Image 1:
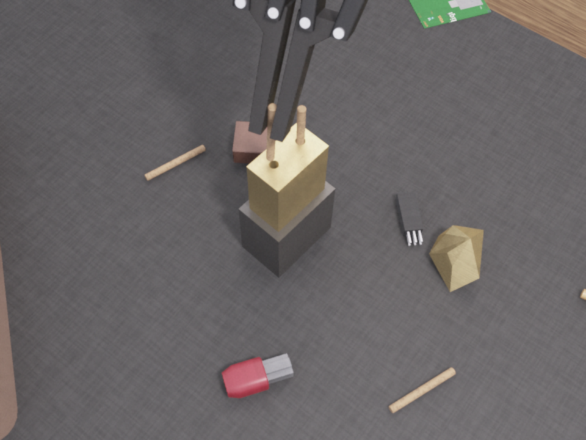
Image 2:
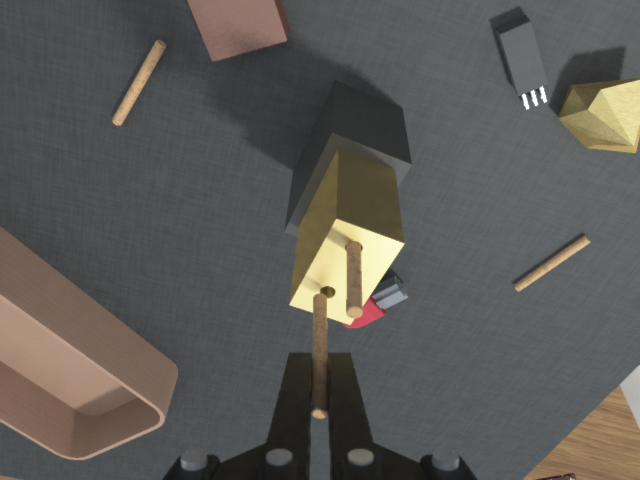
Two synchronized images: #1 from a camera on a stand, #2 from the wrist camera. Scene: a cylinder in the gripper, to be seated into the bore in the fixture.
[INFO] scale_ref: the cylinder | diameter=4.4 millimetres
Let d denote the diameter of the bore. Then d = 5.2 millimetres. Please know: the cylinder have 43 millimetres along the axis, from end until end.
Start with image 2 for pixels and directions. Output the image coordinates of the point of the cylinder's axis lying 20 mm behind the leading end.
(319, 345)
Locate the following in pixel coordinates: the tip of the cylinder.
(319, 297)
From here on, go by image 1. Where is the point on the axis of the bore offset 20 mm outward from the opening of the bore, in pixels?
(273, 141)
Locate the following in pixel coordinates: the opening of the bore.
(273, 164)
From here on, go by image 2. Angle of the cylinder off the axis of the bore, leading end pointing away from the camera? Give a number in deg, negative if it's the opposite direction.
0
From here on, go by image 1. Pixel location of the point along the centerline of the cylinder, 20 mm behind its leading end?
(271, 135)
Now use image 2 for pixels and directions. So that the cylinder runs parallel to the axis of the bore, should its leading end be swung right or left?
Right
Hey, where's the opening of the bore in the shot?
(327, 292)
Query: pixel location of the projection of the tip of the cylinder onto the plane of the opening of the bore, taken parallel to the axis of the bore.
(320, 290)
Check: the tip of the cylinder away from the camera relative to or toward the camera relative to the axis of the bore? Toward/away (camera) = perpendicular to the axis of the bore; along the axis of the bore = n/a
Toward
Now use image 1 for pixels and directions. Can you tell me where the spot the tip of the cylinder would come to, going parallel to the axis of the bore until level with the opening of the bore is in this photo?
(270, 161)
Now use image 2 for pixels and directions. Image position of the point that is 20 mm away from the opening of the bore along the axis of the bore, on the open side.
(325, 338)
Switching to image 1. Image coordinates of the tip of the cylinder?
(270, 157)
